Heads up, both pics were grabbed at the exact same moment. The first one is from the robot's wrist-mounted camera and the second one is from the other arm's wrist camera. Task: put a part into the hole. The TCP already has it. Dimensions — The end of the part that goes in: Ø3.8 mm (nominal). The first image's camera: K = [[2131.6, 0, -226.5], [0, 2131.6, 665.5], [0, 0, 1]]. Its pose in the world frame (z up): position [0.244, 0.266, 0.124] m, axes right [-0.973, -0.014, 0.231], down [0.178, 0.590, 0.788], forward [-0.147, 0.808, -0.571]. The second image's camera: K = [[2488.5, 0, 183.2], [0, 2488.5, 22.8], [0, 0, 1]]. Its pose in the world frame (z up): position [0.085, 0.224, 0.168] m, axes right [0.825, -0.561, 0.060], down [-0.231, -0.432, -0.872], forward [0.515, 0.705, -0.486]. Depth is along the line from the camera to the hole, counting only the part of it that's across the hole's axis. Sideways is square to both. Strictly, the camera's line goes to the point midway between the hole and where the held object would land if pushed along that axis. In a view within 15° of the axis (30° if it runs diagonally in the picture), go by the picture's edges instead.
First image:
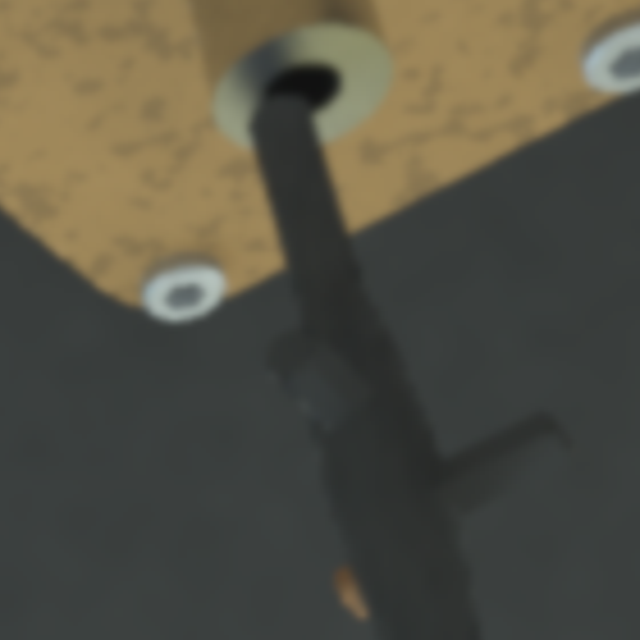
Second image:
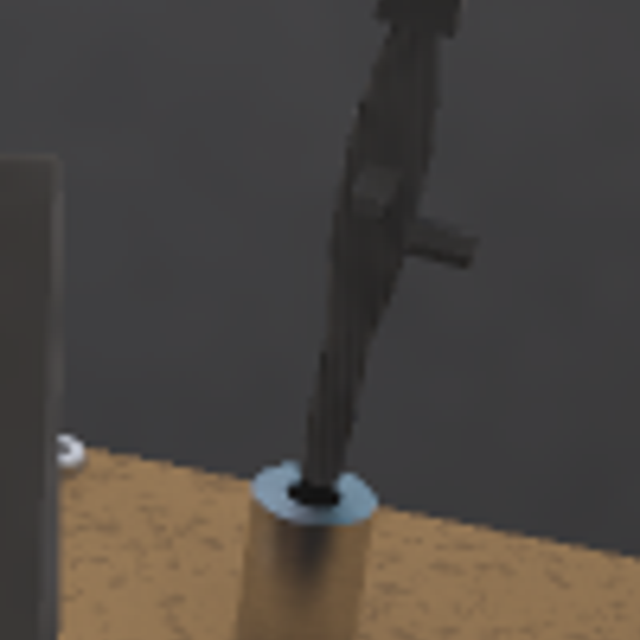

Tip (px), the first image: (279, 118)
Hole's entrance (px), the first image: (302, 90)
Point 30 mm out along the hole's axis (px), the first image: (416, 533)
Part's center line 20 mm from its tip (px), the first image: (355, 381)
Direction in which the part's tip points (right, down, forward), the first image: [-0.07, -0.83, 0.55]
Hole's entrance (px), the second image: (314, 494)
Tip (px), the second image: (318, 474)
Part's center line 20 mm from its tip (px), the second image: (365, 261)
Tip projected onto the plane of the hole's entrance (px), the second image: (317, 484)
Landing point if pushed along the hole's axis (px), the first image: (276, 106)
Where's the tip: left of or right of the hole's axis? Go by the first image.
Left
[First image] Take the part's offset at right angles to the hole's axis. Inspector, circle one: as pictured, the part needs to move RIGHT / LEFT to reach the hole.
Right
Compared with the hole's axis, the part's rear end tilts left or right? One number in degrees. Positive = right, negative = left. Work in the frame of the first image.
2
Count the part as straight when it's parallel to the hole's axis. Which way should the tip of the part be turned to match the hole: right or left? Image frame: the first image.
Right
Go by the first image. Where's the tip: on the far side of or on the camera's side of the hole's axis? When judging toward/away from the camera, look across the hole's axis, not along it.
Far side
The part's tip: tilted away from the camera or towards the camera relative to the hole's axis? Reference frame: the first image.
Away
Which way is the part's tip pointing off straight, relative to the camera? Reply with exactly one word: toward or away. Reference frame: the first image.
away
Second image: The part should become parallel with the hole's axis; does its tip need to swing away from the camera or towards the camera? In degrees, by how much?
3 degrees towards
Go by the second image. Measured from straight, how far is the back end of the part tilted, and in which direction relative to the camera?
3°, toward the camera
